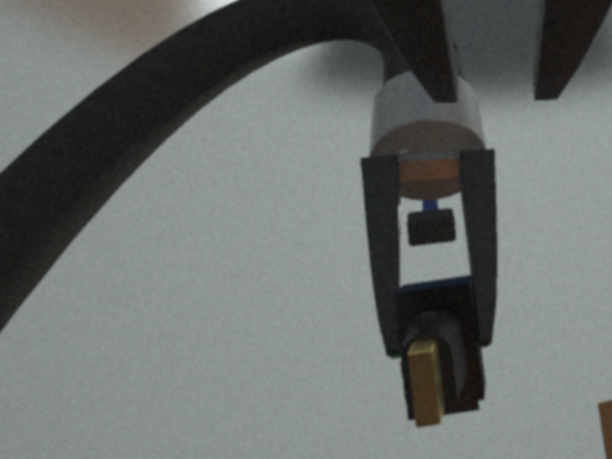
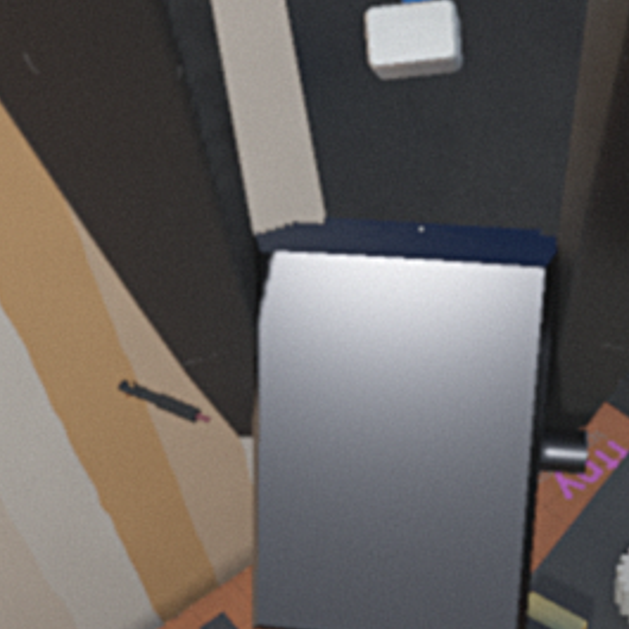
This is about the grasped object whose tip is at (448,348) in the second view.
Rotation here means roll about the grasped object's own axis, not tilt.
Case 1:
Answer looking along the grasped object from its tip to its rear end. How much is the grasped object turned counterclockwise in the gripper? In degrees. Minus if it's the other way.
4
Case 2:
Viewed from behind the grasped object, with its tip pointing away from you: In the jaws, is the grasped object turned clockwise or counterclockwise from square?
Clockwise
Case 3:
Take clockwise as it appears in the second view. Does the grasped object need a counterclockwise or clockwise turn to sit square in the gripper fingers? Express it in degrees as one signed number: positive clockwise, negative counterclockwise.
-4
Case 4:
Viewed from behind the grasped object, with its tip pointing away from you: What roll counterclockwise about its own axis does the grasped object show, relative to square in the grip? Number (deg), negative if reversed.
-4
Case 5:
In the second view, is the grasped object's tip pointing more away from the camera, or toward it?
Away
